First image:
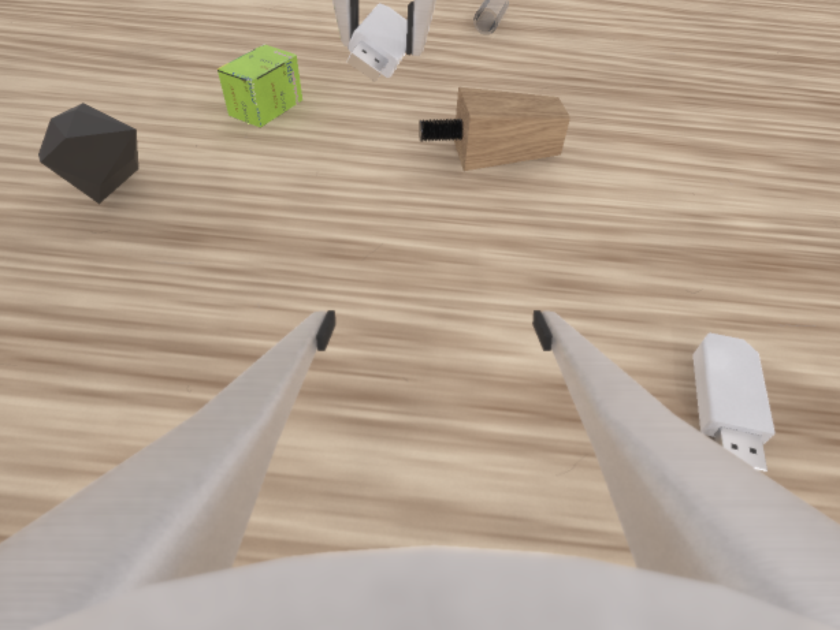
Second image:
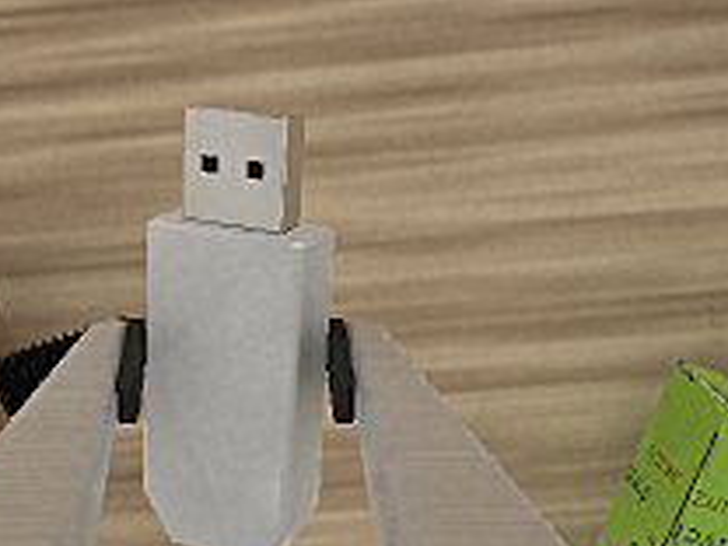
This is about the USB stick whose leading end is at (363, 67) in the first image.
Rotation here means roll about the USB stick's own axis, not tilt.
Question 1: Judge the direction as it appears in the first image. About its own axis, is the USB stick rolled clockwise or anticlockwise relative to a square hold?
clockwise

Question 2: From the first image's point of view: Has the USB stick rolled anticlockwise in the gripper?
no

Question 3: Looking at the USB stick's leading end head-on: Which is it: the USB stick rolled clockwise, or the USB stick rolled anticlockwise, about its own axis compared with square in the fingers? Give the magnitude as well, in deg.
28° clockwise

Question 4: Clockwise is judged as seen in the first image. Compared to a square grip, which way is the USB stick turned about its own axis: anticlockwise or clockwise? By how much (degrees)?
28° clockwise
